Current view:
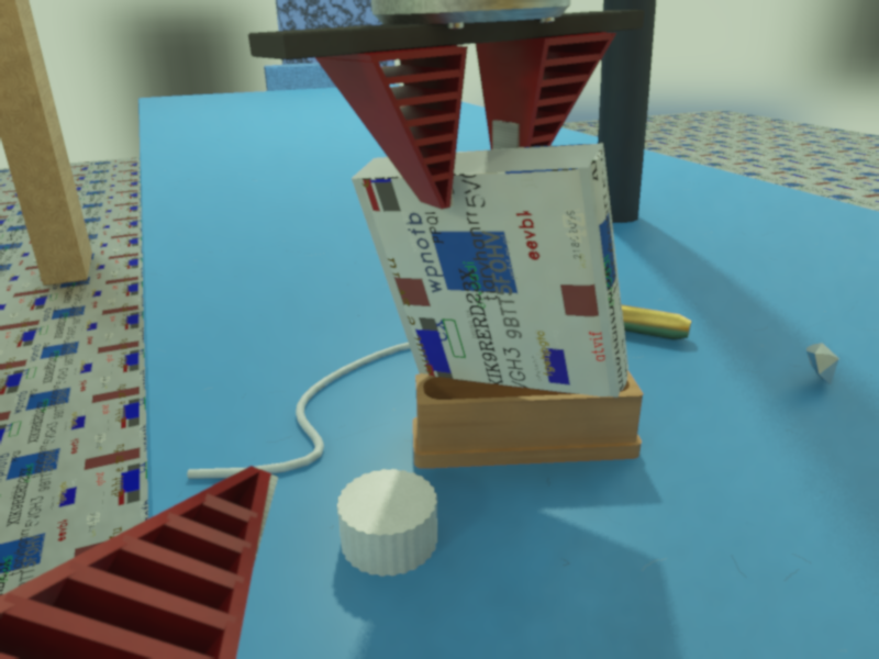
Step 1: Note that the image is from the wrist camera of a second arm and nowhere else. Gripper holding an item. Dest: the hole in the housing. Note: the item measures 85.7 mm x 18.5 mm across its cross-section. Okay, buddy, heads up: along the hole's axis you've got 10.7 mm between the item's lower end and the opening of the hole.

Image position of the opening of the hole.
(526, 384)
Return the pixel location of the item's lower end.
(519, 370)
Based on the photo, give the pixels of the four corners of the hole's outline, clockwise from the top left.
(422, 377), (620, 369), (634, 391), (424, 400)
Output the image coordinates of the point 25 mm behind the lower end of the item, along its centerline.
(507, 321)
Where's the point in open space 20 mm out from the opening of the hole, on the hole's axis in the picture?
(528, 341)
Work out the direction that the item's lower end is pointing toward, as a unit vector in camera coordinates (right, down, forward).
[0.25, 0.79, 0.56]
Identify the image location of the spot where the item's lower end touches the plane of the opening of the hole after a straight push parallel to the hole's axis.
(518, 393)
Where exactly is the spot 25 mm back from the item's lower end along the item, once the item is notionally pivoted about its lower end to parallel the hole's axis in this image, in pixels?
(521, 314)
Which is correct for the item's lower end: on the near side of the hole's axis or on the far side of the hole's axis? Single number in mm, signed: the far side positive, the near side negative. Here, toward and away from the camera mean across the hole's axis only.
-8.0
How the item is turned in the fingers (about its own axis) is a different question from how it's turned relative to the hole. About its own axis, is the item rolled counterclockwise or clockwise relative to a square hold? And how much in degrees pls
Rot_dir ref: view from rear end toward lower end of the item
Counterclockwise, 27°
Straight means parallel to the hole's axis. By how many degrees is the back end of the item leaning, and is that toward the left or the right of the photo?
12°, toward the left.
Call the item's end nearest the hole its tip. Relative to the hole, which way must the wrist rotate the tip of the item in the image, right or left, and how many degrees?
Left, 12 degrees
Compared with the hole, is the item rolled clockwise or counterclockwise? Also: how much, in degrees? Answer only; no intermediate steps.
Clockwise, 31°
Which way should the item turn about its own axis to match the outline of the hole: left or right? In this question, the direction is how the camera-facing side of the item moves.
Right
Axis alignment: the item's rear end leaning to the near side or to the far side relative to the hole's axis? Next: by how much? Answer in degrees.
Near side, 11°
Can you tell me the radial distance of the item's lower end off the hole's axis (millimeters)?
8.6 mm
